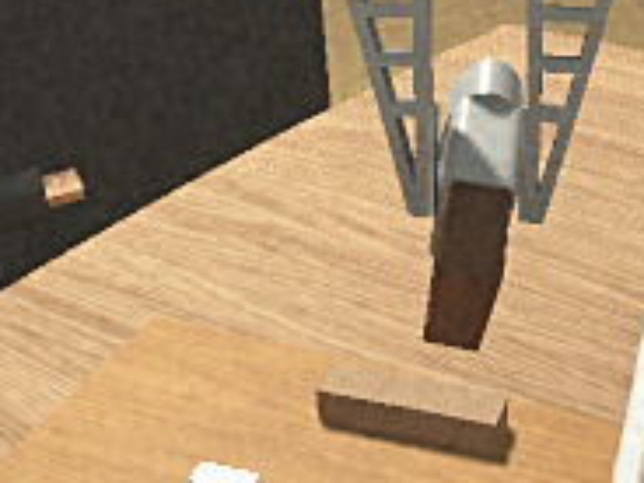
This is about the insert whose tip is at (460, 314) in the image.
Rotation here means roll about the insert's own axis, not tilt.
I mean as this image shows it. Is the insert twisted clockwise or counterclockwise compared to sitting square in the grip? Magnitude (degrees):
11° clockwise
